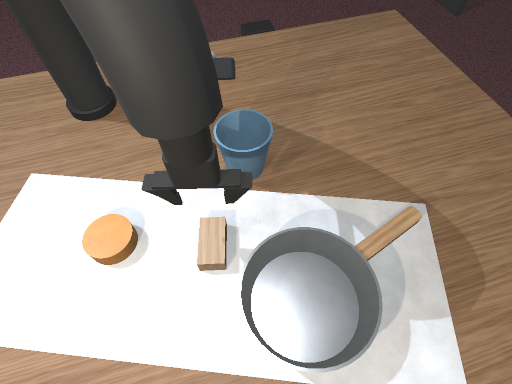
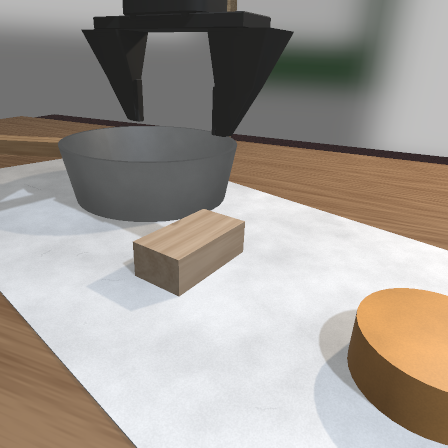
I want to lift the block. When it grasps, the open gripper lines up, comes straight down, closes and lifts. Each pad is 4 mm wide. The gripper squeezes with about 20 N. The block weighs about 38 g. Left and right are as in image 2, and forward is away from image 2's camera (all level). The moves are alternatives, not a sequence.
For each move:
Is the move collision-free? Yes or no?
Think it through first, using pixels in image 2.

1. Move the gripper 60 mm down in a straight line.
Path of the gripper's tip: (175, 127) to (176, 226)
Height above the table: 93 mm to 33 mm
Nothing is in the way.
Answer: Yes

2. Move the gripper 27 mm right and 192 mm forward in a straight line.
Path of the gripper's tip: (175, 127) to (224, 96)
Height above the table: 93 mm to 93 mm
Nothing is in the way.
Answer: Yes
